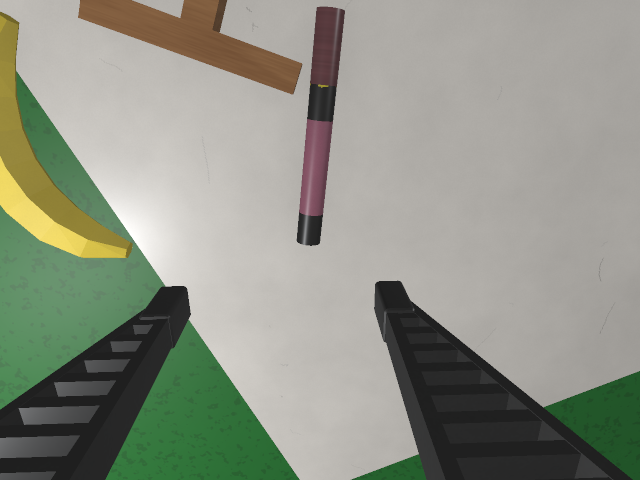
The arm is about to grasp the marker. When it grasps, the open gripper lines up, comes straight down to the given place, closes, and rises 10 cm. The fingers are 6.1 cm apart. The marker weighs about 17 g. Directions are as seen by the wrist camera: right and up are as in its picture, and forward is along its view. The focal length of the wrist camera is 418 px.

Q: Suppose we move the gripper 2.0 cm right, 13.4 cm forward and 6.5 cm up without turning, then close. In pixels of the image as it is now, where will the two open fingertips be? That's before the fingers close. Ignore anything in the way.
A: [285, 171] and [378, 169]

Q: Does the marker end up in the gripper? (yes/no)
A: yes
